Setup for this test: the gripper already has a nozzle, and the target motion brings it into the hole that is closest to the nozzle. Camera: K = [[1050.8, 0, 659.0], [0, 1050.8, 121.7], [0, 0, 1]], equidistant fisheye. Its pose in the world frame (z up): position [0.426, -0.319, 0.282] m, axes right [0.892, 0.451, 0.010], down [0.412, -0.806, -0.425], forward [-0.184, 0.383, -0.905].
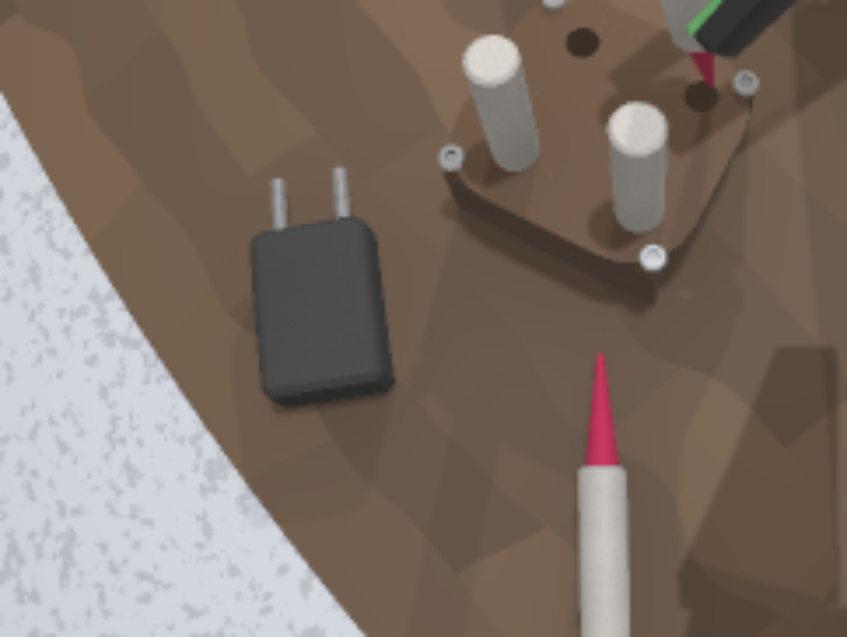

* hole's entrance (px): (701, 96)
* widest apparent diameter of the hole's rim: 35 px
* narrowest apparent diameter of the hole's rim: 31 px
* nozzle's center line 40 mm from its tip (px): (692, 12)
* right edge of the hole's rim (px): (719, 98)
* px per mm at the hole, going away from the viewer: 3.3
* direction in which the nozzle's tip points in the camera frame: [0.15, 0.39, 0.91]
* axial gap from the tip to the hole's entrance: 1.7 mm
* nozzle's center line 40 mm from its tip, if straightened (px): (719, 5)
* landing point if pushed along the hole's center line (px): (710, 86)
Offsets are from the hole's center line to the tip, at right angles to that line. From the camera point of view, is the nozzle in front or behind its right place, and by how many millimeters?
Behind, 3.2 mm
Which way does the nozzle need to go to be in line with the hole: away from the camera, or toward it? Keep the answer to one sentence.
It needs to go toward the camera.
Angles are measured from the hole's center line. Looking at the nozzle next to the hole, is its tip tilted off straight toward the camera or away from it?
Its tip is tilted off away from the camera.
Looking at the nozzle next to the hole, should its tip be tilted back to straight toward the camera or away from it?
Its tip should be tilted back toward the camera.
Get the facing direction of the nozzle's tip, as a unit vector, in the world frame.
[0.12, 0.11, -0.99]
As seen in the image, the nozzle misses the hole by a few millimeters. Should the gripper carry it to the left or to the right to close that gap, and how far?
To the left, 1.9 mm
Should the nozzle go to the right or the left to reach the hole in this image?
The left
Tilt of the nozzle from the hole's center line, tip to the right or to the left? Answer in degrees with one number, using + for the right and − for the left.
9
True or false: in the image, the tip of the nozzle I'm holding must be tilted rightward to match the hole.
False
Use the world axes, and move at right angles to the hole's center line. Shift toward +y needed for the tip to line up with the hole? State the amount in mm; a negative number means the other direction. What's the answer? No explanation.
-3.7
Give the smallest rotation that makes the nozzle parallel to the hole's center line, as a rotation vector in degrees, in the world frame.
[-6, 7, 0]
